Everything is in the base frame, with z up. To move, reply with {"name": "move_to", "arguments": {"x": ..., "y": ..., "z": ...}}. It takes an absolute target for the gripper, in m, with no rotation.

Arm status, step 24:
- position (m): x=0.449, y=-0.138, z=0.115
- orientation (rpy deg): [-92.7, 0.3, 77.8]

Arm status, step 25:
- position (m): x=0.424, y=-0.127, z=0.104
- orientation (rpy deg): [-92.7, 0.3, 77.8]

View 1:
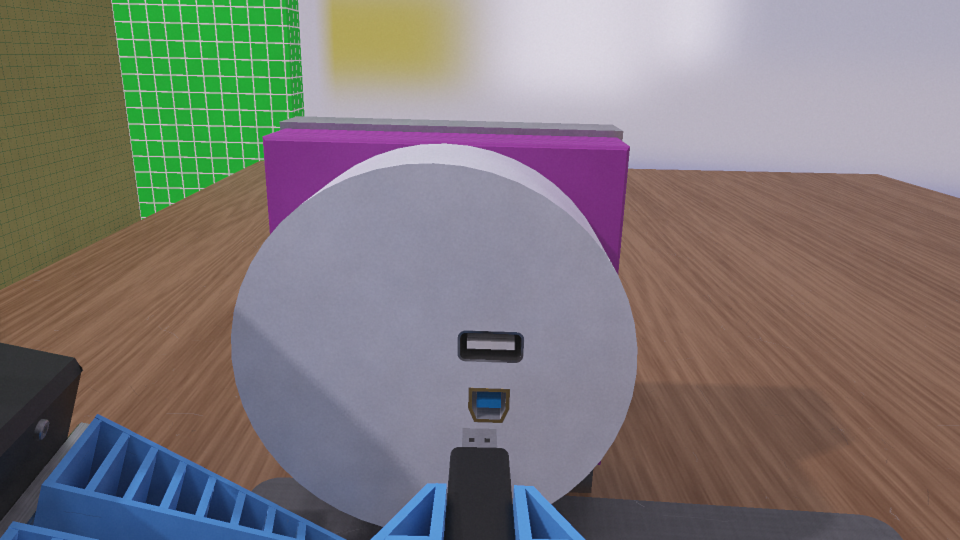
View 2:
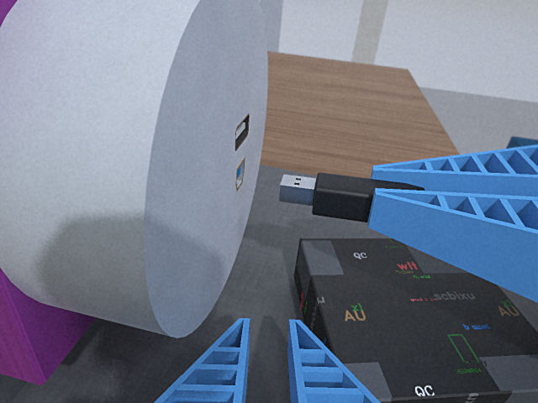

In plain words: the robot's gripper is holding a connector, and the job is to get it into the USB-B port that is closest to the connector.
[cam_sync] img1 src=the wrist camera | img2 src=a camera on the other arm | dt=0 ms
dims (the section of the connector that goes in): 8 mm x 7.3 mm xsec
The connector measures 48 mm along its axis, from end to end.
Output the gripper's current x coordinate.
0.424 m
